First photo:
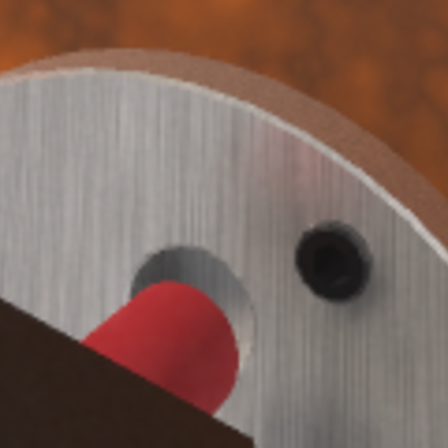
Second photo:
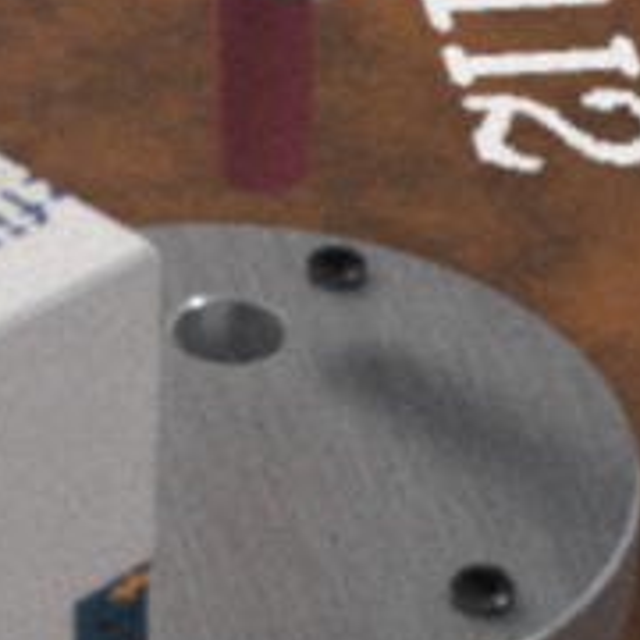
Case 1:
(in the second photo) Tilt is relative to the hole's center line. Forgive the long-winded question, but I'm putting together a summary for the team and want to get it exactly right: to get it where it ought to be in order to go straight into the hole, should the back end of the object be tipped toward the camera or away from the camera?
Toward

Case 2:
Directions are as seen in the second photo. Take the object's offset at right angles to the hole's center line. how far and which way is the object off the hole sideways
3.0 mm right

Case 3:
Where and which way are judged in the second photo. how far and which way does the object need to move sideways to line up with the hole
3.0 mm left

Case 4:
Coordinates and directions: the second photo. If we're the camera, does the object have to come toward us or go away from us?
toward us

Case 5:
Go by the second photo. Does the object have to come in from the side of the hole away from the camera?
Yes
